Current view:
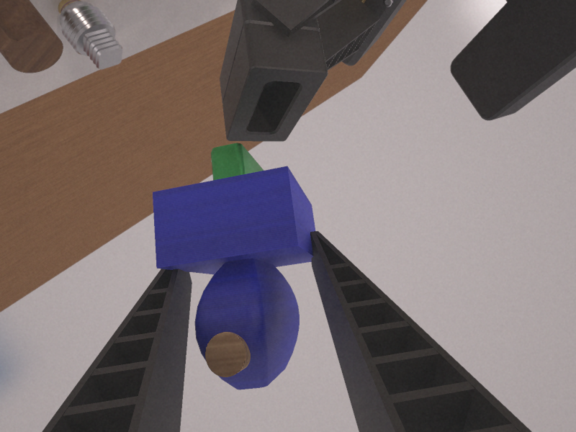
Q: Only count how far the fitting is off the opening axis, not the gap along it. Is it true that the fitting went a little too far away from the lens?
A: Yes
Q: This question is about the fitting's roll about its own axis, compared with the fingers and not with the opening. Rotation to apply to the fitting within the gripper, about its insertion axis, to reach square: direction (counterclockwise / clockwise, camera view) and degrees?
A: clockwise, 15°
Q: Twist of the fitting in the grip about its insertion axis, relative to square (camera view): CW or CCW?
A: CCW
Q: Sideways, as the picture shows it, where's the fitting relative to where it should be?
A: Too far left
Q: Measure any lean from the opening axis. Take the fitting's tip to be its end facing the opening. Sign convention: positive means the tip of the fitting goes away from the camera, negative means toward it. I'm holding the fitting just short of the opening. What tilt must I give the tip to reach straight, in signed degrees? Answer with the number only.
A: 2
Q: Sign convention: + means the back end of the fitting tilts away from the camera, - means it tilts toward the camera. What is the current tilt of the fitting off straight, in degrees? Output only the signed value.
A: +2
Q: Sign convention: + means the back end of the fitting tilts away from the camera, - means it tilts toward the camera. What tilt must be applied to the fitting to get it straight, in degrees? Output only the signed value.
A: -2
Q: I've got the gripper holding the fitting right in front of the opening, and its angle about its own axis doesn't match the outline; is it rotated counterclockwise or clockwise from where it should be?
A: It's rotated 30° counterclockwise from where it should be.
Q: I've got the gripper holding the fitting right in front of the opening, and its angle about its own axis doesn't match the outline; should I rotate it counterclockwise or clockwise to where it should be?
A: Rotate it 30° clockwise.
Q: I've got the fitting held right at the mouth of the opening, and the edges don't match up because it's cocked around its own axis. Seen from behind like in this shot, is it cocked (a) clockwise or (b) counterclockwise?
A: b
